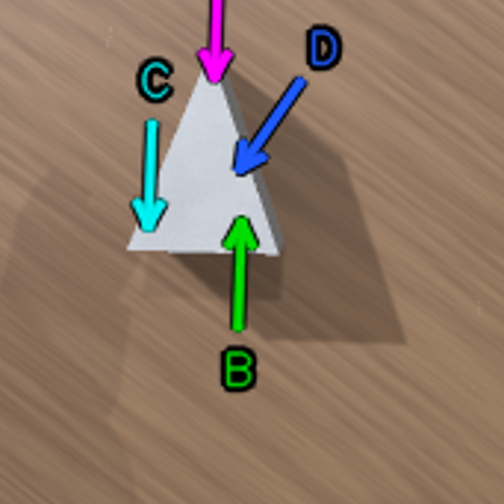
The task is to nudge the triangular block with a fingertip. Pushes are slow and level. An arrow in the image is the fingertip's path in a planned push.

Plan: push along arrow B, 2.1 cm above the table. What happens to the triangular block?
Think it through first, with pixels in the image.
The push goes from (238, 327) to (241, 221).
In the image, it goes mostly up.
The center of mass is at (212, 182).
The push's line passes right of the center of mass.
Pushing up, right of the center of mass, turns it counterclockwise.
Answer: It slides, and turns counterclockwise by about 25° (seen from above).
